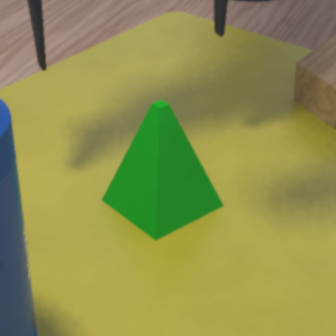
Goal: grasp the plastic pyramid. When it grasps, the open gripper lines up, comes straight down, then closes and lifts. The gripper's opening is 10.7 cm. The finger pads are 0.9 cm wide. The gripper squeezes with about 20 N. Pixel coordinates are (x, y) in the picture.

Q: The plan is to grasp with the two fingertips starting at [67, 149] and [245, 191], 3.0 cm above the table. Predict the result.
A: It slips out as the fingers close.
